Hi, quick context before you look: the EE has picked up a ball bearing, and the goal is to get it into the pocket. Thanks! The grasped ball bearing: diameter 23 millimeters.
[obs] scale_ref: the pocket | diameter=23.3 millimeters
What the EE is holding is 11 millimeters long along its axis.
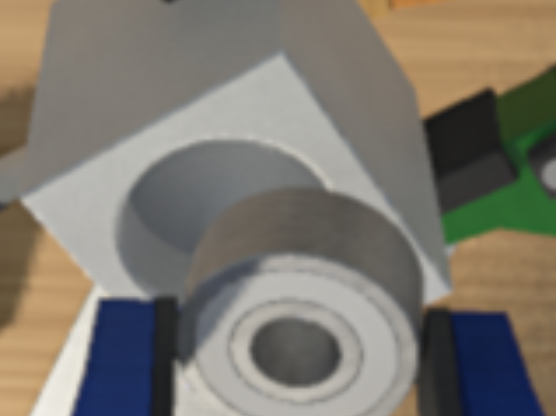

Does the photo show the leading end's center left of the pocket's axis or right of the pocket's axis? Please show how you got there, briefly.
Leading end at [306, 284], pocket at [228, 233]
Gap along the axis ≈ 14.6 mm
Pushed straight in, it lands at [300, 199]
Its miss has a component of 73.2 px right
Scale that way ≈ 9.43 px/mm
Offset = 73.2 / 9.43 = 7.8 mm
=> Right

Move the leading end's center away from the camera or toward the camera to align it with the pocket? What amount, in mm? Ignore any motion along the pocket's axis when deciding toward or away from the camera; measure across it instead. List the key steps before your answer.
Leading end at [306, 284], pocket at [228, 233]
Gap along the axis ≈ 14.6 mm
Pushed straight in, it lands at [300, 199]
Its miss has a component of 30.8 px toward the camera
Scale that way ≈ 7.67 px/mm
Offset = 30.8 / 7.67 = 4.0 mm
=> Away, 4.0 mm

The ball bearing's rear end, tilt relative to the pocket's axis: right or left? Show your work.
Leading end at [306, 284]
10 mm back along its center line: [295, 349]
If it were straight, that would be at [311, 350]
The difference has a component of 15.8 px left
At about 10.75 px/mm, that's 15.8 / 10.75 = 1.5 mm
Its rear end leans asin(1.5 / 10) = 9° that way, so its leading end points right
=> Left
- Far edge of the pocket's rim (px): [233, 317]
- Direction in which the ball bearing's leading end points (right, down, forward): [0.16, -0.62, 0.77]
